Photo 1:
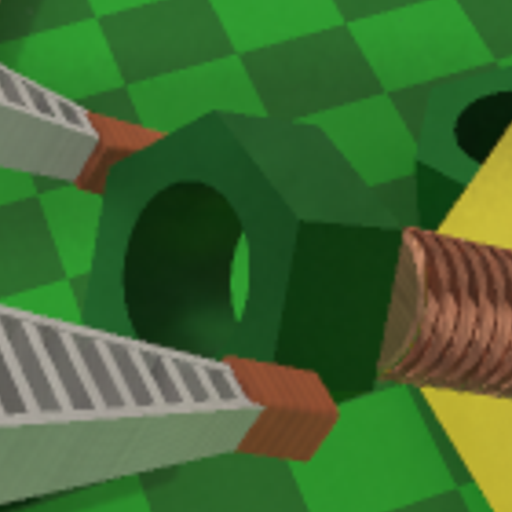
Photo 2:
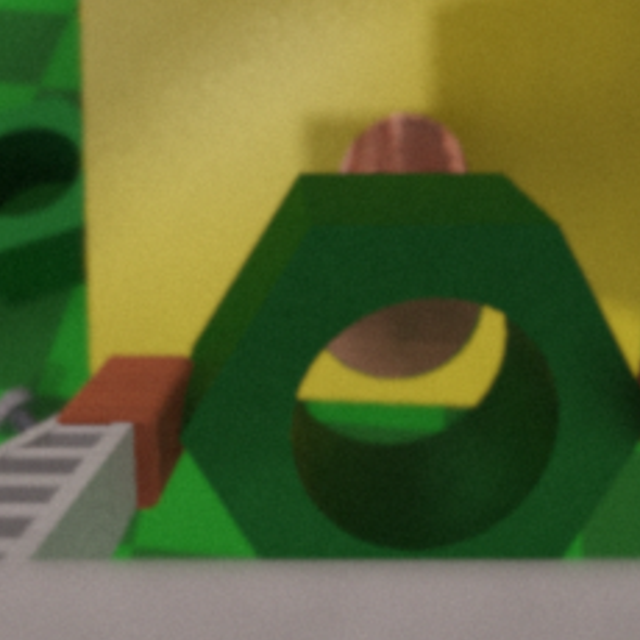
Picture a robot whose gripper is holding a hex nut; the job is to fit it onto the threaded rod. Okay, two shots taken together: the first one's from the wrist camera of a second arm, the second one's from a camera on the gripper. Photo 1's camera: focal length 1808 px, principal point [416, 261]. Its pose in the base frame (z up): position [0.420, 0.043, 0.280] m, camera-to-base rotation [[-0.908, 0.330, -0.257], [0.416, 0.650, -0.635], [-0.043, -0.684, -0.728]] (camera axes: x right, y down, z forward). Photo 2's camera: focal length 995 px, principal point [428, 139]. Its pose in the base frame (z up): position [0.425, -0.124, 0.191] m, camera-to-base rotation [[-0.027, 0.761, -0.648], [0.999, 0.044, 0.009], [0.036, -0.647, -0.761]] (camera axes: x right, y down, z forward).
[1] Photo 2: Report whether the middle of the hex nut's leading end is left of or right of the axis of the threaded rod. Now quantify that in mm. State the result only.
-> Right, 1 mm

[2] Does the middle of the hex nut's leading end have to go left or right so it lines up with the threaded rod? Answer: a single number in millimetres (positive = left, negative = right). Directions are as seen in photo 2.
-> 1

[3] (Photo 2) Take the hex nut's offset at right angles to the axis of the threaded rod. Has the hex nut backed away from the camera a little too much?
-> No

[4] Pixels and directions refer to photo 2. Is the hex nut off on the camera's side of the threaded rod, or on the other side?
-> the camera's side
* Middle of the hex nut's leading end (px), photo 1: [292, 280]
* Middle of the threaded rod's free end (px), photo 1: [369, 298]
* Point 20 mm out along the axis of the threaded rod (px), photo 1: [261, 278]
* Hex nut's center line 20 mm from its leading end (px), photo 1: [186, 273]
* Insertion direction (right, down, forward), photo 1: [0.75, 0.15, 0.65]
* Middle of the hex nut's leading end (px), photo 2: [395, 340]
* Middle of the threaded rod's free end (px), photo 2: [394, 298]
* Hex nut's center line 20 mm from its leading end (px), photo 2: [427, 425]
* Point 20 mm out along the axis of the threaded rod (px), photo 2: [388, 367]
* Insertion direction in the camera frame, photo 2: [0.00, -0.21, 0.98]
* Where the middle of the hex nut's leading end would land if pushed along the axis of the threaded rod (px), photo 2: [399, 290]
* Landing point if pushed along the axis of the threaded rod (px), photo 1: [375, 295]
